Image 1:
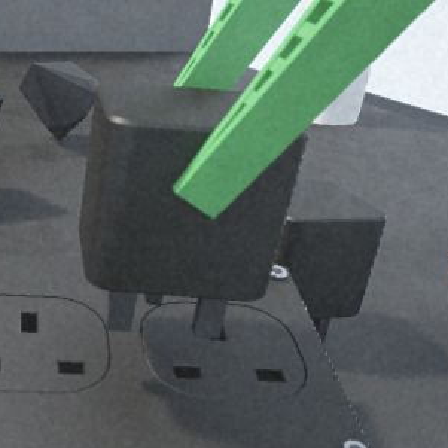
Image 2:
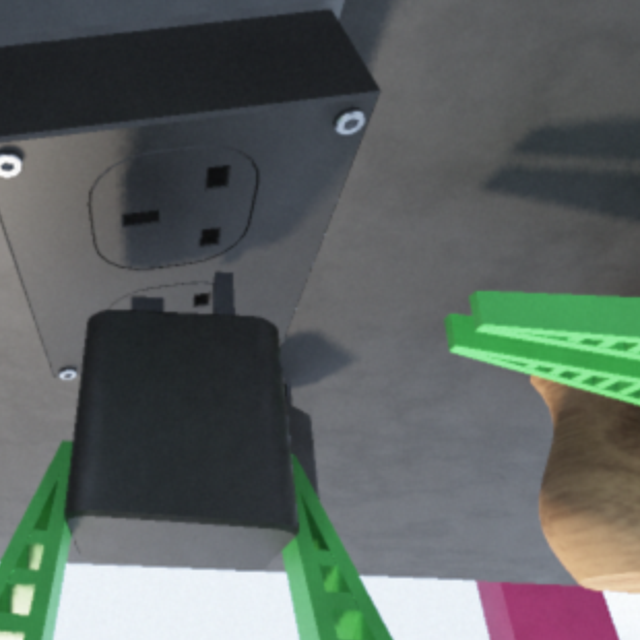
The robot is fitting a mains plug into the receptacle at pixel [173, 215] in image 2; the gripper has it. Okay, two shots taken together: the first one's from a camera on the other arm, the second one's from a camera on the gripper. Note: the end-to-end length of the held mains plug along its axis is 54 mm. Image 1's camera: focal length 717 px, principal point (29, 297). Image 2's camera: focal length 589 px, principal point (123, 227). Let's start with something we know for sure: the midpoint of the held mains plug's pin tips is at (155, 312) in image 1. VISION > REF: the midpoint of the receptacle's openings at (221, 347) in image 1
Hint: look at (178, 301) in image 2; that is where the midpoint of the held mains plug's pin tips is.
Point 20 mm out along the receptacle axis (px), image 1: (239, 291)
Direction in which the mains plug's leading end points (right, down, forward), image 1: [-0.08, 0.88, 0.48]
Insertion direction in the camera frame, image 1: [-0.06, 0.77, 0.64]
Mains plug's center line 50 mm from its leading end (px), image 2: (175, 523)
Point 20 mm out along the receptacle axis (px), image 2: (190, 288)
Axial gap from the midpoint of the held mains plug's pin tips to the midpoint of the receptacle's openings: 11.5 mm
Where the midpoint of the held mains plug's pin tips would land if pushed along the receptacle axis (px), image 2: (170, 263)
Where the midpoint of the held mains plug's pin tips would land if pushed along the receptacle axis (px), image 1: (148, 344)
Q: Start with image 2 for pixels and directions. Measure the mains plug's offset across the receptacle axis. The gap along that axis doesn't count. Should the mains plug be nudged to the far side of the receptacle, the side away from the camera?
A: No
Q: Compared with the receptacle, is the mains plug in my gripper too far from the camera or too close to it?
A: It's too far from the camera.
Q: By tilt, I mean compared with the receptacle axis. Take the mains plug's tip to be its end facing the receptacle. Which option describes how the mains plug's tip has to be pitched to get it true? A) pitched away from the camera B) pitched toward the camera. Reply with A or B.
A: B
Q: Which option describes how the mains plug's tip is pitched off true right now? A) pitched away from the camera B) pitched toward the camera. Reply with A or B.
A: A
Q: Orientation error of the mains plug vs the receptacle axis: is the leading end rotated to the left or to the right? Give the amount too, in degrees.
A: Right, 11°
